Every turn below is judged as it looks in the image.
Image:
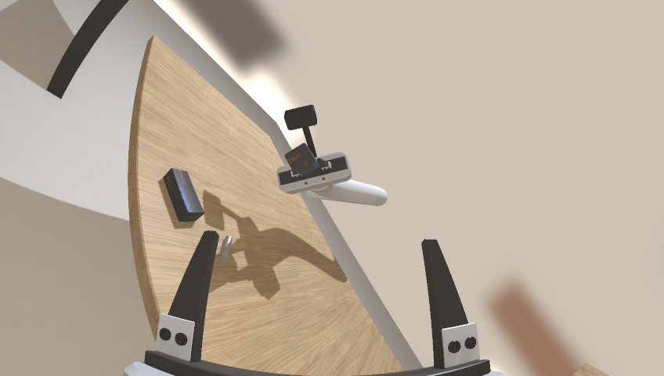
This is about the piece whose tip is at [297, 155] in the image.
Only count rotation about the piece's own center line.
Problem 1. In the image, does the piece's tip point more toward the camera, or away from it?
Toward
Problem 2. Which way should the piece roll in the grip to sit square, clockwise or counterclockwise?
Clockwise
